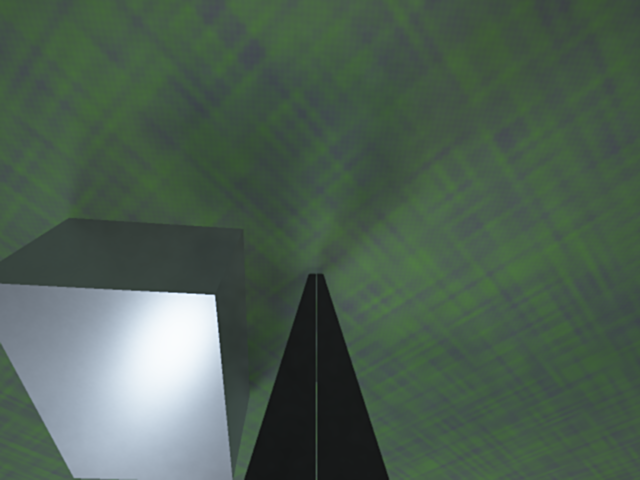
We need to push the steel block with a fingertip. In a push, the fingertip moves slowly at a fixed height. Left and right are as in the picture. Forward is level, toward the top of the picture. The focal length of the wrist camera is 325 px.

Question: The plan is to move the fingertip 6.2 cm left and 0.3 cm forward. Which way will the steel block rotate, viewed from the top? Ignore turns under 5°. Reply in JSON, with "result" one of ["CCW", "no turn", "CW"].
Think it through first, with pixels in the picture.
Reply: The push goes from (316, 282) to (128, 275).
In the picture, it goes mostly left.
The center of mass is at (155, 357). Projected to the push's height, it's at (169, 332).
The push's line passes above the center of mass.
Pushing left, above the center of mass, turns it counterclockwise.
Answer: {"result": "CCW"}
